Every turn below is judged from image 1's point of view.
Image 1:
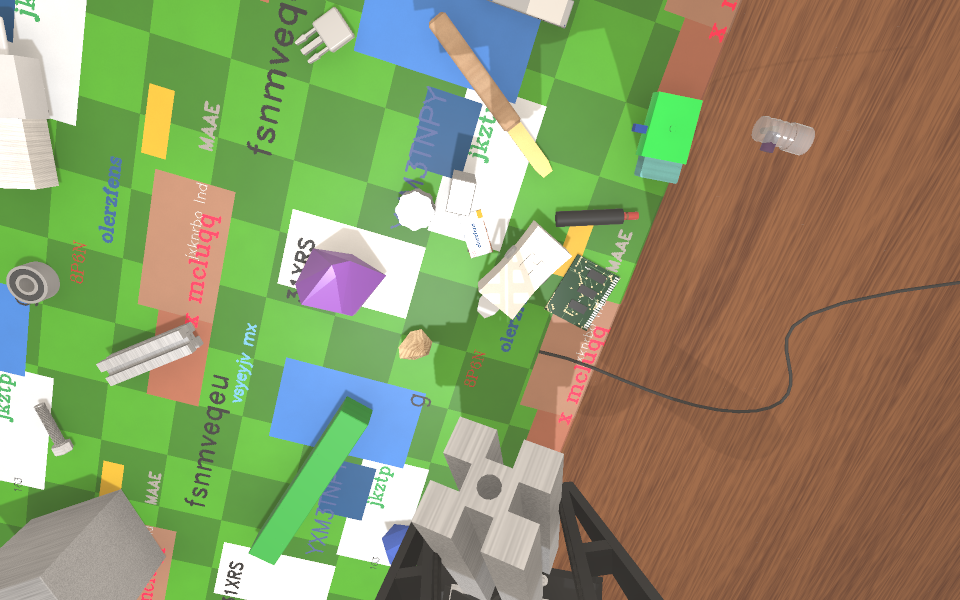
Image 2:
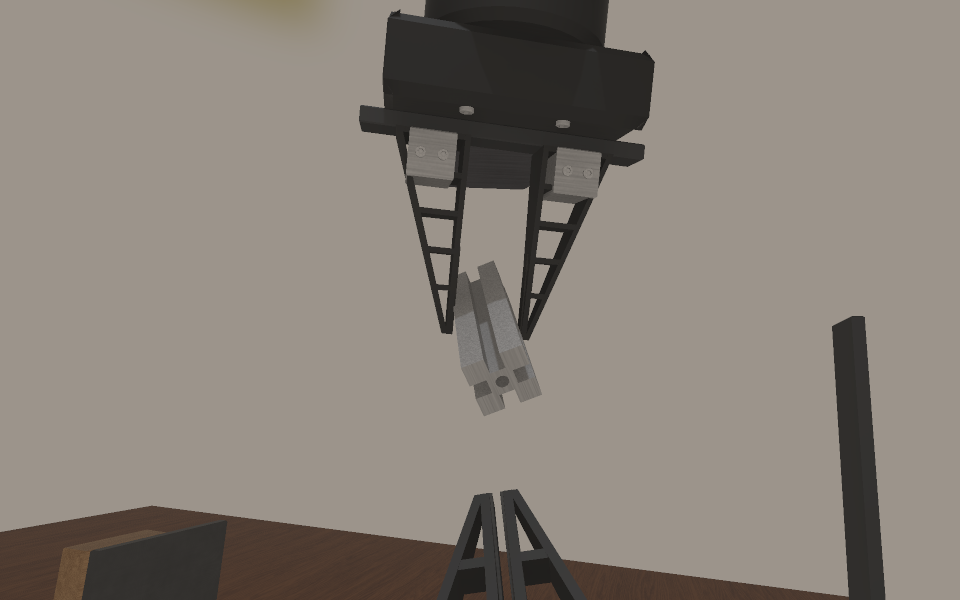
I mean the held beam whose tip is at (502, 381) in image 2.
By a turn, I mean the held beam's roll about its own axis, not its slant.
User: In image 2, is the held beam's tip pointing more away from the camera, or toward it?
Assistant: toward
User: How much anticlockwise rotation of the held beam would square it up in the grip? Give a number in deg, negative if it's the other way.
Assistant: +29
